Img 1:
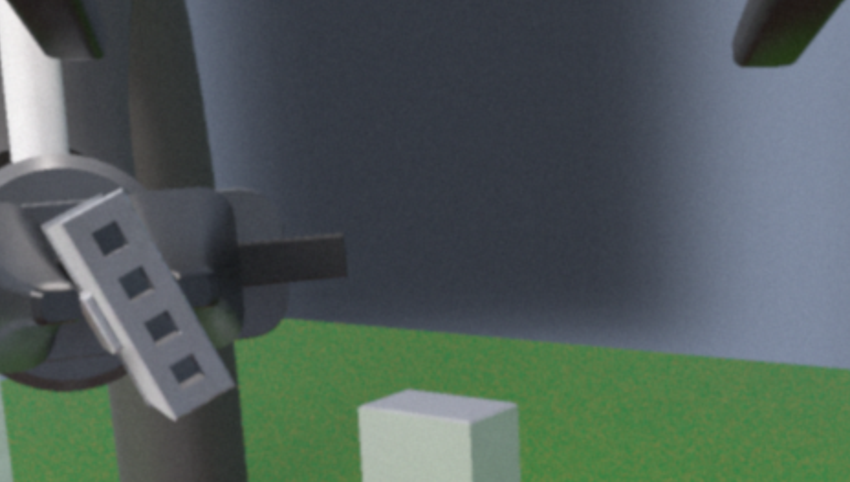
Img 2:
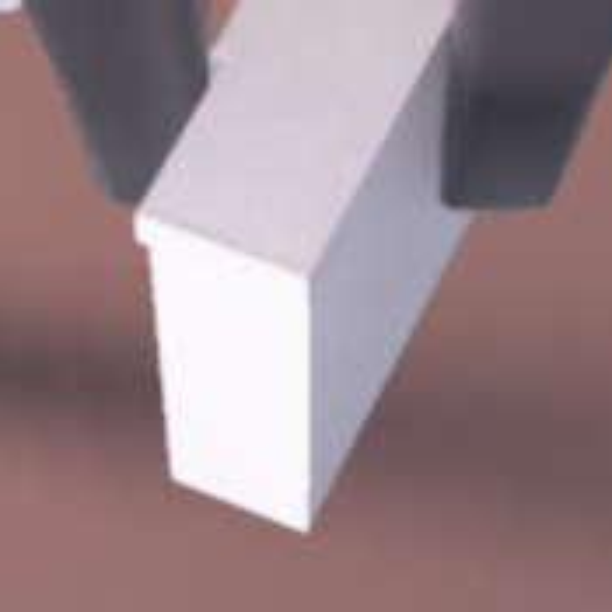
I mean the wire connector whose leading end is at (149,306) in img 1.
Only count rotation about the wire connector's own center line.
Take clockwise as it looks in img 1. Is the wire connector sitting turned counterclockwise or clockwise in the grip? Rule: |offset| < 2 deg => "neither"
counterclockwise

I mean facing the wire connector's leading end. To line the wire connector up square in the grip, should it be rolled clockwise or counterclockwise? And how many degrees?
24 deg clockwise

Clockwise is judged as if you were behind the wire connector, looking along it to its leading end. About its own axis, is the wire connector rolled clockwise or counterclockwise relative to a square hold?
clockwise
